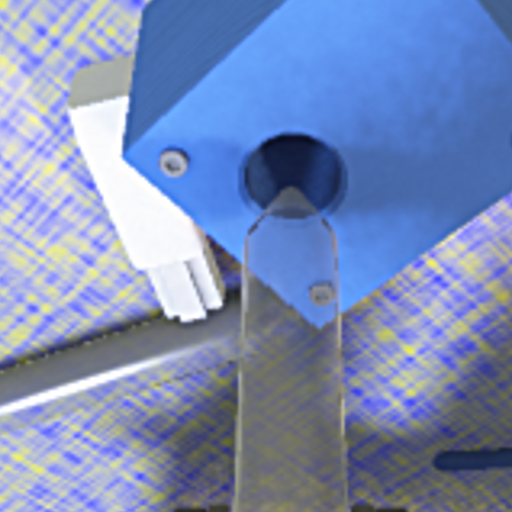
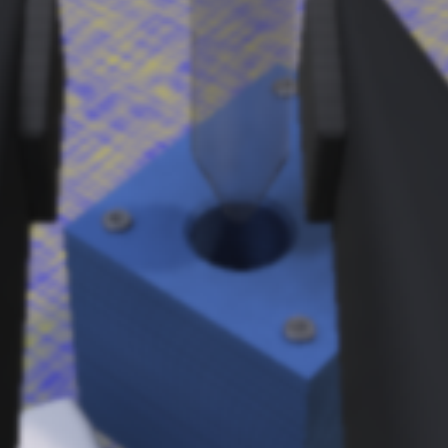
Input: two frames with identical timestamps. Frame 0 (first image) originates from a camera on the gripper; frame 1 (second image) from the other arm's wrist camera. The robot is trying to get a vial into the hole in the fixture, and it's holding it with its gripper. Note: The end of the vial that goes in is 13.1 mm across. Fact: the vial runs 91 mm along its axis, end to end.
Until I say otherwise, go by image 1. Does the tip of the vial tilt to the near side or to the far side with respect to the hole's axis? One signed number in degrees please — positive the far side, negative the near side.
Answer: 0.0
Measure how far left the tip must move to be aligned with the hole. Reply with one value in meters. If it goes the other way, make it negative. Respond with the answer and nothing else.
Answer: -0.0003
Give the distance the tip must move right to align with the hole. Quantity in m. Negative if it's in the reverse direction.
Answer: 0.0003
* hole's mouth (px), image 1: (292,181)
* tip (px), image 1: (290,197)
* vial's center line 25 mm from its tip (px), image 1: (290,311)
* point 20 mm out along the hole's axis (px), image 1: (293,269)
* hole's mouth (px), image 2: (240,230)
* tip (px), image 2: (239,214)
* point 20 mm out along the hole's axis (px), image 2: (242,121)
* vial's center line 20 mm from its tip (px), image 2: (241,101)
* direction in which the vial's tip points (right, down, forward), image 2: [0.01, 0.79, 0.62]
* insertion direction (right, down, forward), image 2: [0.01, 0.79, 0.62]
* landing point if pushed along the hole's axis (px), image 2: (238,231)
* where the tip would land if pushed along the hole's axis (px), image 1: (290,183)
